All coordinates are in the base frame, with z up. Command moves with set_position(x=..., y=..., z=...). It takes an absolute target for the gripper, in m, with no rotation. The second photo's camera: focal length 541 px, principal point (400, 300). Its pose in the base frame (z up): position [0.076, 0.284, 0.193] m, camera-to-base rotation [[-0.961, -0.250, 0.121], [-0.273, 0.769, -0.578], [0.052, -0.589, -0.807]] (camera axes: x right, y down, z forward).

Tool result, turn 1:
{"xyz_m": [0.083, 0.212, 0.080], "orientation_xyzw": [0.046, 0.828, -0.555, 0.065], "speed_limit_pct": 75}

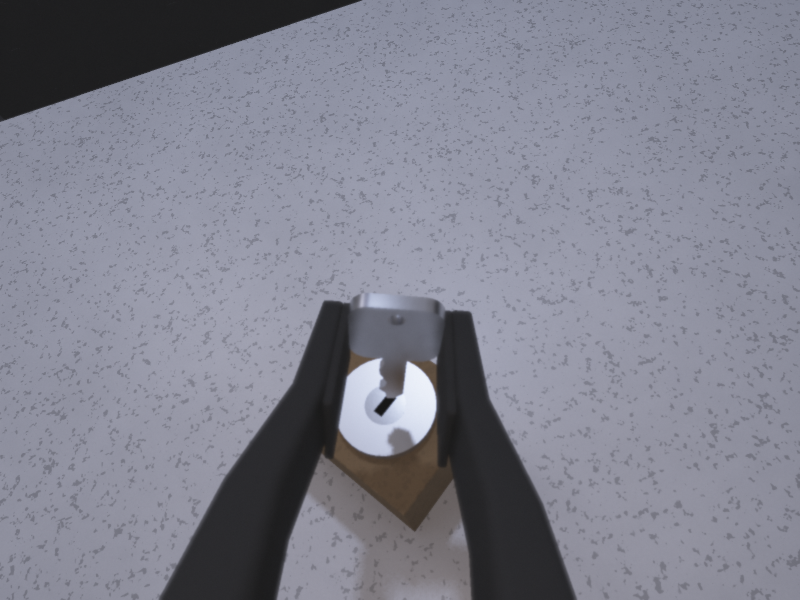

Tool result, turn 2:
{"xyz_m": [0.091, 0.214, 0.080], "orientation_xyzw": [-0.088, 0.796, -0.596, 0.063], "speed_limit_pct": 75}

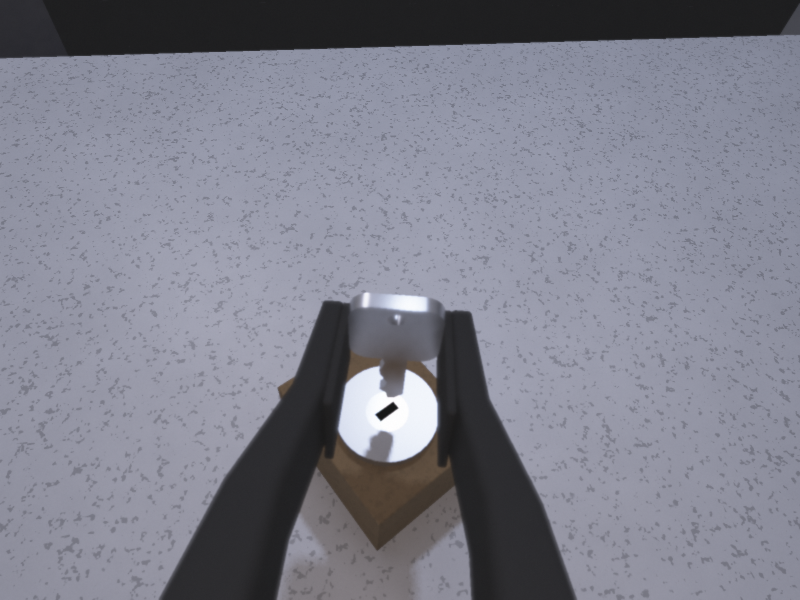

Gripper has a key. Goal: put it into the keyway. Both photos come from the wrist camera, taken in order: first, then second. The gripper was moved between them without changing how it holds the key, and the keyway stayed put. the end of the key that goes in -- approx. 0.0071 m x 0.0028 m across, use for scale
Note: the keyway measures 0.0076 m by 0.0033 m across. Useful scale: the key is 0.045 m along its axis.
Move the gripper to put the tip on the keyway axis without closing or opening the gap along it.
set_position(x=0.092, y=0.213, z=0.080)

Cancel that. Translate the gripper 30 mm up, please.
set_position(x=0.091, y=0.214, z=0.110)
